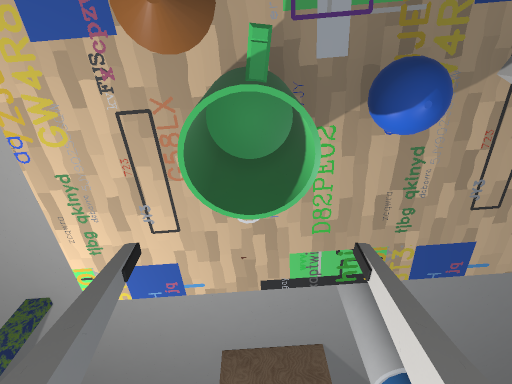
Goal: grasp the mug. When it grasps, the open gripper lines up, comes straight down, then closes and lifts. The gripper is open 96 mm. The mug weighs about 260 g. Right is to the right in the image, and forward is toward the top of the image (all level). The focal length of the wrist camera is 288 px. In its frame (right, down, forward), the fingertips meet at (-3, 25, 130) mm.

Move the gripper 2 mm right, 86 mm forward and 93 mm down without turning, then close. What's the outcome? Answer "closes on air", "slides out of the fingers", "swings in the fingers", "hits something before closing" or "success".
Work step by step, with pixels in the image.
Open fingertips: (168, 30) and (331, 33)
Their height above the table: 62 mm
Way in: clear.
The fingers overlap it by 27 mm from their tips.
Width at the pads: 11 mm
Once gripped, the pads press on it head-on.
Weight: about 260 g
Center of mass: (250, 123), 60 mm horizontally from the middle of where it's gripped
The pads can hold that.
Answer: success

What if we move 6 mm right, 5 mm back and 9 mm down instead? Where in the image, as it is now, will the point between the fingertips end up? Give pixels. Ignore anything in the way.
(259, 243)

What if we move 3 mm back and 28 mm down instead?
(248, 218)

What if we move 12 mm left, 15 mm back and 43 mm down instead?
(229, 221)

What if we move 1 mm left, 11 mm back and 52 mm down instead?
(247, 207)

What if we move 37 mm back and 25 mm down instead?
(249, 269)

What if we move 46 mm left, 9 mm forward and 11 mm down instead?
(150, 218)

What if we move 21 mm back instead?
(248, 281)

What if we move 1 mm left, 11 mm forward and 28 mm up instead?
(243, 273)
